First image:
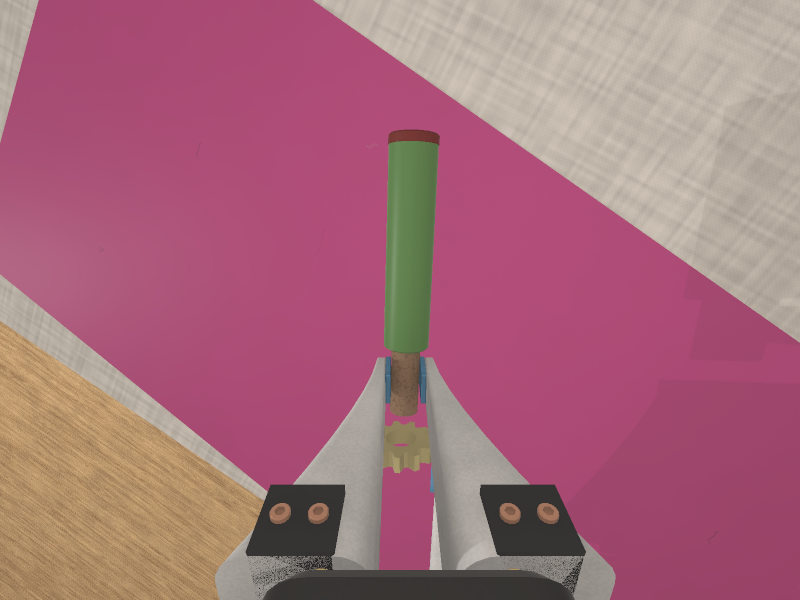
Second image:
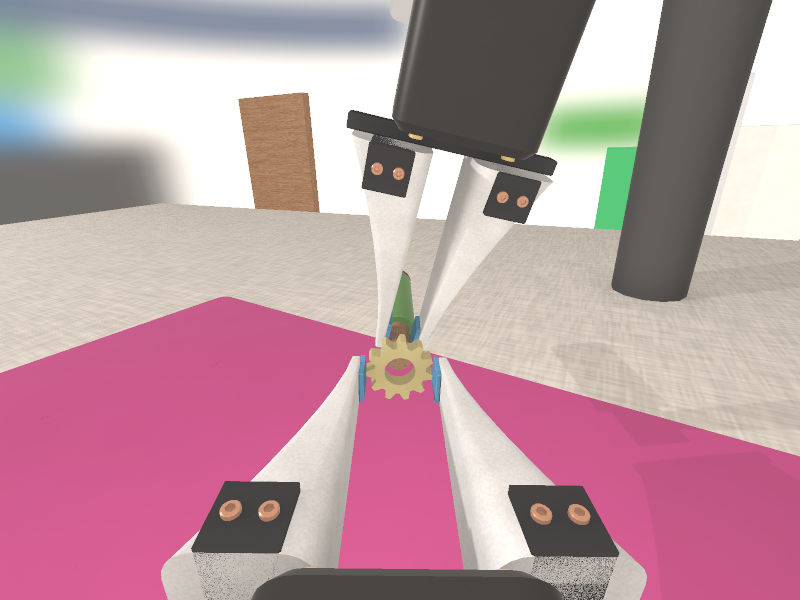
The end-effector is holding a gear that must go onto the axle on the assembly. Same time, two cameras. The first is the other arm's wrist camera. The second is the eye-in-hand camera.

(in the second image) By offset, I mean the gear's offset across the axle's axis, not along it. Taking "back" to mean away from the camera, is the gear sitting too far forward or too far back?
too far forward
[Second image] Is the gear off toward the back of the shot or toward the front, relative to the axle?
Toward the front
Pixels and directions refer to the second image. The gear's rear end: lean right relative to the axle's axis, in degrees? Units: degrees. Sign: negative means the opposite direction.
3
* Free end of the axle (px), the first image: (403,409)
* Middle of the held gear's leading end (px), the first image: (401,437)
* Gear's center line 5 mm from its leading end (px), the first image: (401,447)
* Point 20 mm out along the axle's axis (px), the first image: (402,448)
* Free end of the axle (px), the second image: (398,358)
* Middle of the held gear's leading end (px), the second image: (399,363)
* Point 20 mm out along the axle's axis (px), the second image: (399,381)
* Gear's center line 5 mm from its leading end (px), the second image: (399,369)
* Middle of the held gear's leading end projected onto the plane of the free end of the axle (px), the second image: (398,351)
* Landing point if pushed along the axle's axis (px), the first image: (401,414)
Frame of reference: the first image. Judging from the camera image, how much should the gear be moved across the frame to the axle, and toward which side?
0.8 mm toward the right
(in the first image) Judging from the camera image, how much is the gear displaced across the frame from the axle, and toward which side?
0.8 mm toward the left
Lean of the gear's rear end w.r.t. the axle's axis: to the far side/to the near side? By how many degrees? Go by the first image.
1° to the near side
